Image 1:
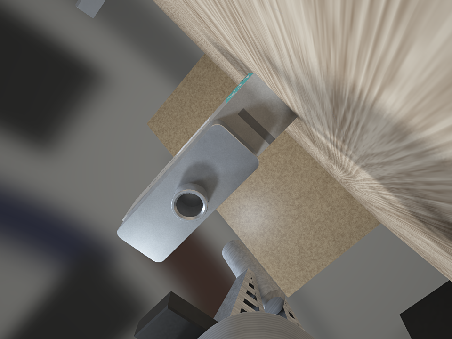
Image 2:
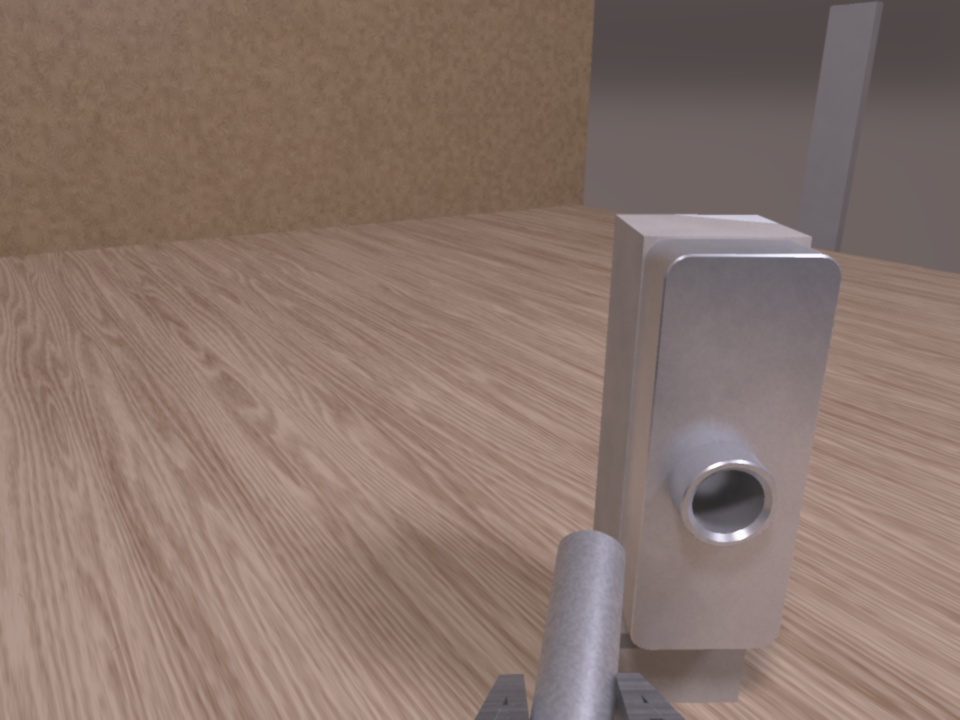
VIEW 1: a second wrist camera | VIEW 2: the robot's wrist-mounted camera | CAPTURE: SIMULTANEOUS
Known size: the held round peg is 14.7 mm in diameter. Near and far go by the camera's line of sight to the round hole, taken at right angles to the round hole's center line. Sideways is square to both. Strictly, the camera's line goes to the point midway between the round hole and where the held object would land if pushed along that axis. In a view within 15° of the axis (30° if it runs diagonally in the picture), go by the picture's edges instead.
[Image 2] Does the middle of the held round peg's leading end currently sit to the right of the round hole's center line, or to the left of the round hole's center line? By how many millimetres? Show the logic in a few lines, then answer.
Tip at (592, 546), round hole at (730, 505)
Gap along the axis ≈ 14.0 mm
Pushed straight in, it lands at (582, 512)
Its miss has a component of 136.8 px to the left
Scale that way ≈ 4.25 px/mm
Offset = 136.8 / 4.25 = 32.2 mm
Final answer: 32.2 mm left
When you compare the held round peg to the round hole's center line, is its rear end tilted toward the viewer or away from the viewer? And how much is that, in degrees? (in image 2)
9 deg away
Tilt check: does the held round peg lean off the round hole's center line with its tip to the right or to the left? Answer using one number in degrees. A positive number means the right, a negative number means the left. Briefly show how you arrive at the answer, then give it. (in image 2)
Tip at (592, 546)
30 mm back along its center line: (577, 670)
If it were straight, that would be at (620, 641)
The difference has a component of 53.6 px to the left
At about 5.38 px/mm, that's 53.6 / 5.38 = 10.0 mm
Its rear end leans asin(10.0 / 30) = 19° that way, so its tip points to the right
Final answer: 19
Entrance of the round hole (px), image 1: (189, 206)
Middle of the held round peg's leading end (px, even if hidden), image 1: (231, 248)
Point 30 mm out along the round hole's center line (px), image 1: (183, 232)
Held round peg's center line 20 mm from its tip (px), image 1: (245, 267)
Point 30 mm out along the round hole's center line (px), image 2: (782, 583)
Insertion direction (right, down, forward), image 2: [-0.03, -0.34, 0.94]
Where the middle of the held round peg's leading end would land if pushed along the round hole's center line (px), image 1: (231, 235)
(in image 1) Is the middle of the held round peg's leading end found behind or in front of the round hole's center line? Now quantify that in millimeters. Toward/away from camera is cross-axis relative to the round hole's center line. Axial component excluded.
20.2 mm behind
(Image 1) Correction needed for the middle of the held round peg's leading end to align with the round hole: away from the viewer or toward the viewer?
Toward
